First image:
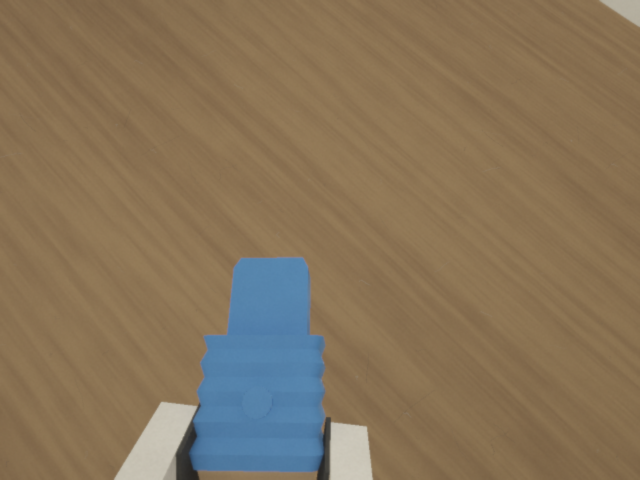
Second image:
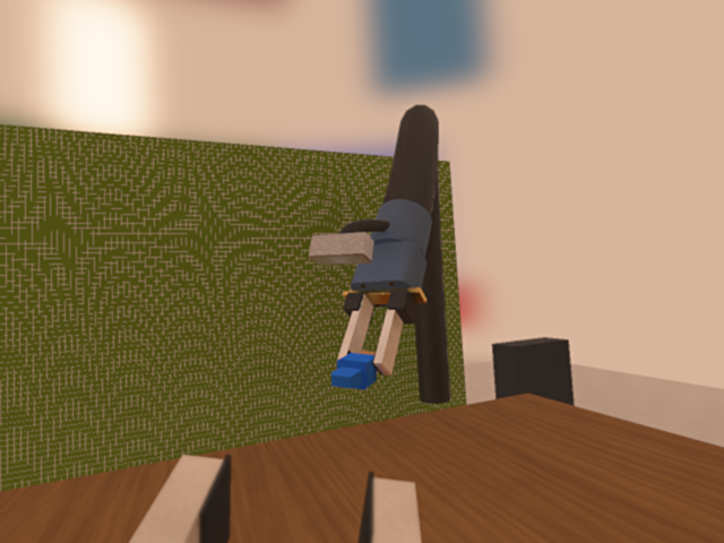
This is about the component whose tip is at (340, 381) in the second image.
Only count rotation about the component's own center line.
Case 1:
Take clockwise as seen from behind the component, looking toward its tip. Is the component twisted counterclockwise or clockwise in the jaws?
counterclockwise
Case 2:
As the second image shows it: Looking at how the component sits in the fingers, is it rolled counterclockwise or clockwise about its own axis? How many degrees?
clockwise, 5 degrees
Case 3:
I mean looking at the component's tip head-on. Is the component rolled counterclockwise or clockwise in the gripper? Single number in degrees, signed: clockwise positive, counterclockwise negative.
5
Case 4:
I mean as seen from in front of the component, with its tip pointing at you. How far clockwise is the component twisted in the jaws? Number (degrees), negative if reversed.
5
